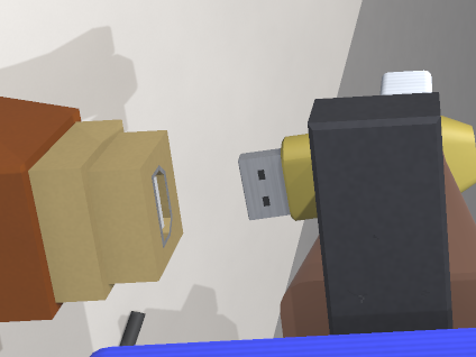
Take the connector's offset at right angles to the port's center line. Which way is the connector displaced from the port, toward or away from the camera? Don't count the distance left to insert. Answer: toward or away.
away
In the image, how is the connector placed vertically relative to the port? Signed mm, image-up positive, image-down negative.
+2.7 mm
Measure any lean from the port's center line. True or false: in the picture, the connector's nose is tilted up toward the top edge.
False
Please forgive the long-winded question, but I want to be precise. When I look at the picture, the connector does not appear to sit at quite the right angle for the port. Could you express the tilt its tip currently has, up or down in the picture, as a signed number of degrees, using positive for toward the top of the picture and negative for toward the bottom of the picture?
-4°
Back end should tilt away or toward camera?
toward
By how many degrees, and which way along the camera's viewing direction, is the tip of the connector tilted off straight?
2° toward the camera
